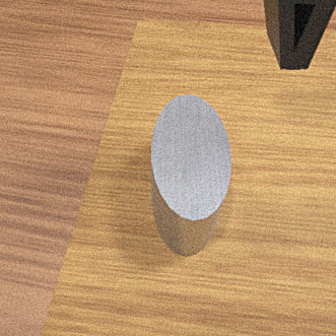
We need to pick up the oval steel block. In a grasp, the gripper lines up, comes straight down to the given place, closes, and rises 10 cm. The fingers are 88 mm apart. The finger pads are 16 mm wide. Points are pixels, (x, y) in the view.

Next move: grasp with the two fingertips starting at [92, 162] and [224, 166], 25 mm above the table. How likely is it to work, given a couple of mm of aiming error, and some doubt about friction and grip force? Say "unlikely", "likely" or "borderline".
borderline
